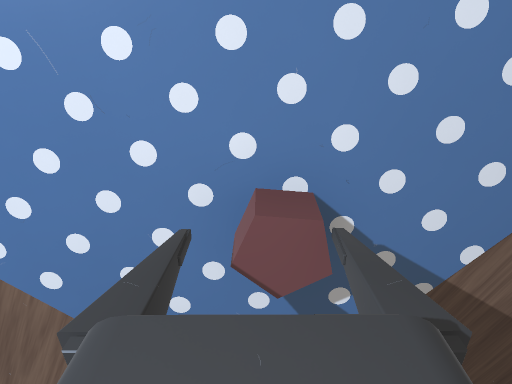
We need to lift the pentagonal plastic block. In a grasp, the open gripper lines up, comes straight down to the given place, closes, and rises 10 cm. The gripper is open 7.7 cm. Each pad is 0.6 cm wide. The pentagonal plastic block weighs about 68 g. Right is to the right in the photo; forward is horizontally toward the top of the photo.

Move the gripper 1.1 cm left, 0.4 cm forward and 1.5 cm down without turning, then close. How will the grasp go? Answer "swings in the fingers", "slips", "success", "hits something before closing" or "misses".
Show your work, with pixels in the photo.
Open fingertips: (176, 214) and (307, 212)
Their height above the table: 1.4 cm
Way in: a finger hits the pentagonal plastic block at (315, 226).
Answer: hits something before closing
